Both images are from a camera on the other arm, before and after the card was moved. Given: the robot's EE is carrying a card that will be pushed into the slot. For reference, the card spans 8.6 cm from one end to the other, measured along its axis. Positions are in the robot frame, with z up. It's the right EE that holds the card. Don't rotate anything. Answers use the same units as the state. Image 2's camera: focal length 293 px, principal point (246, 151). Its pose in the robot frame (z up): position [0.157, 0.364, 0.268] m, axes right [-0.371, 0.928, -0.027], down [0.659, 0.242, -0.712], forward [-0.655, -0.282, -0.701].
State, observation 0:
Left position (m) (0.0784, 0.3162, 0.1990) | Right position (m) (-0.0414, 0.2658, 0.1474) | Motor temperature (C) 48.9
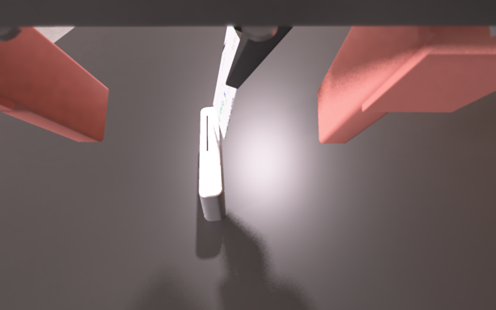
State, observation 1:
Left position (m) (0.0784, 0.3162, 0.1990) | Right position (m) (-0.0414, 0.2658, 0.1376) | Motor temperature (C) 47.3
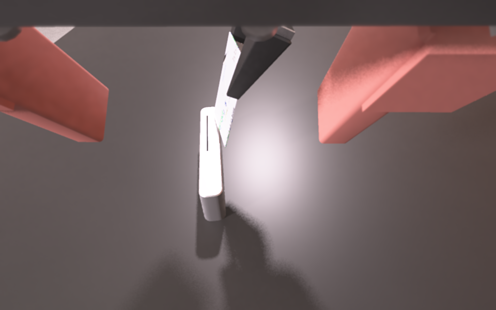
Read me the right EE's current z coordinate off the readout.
0.1376
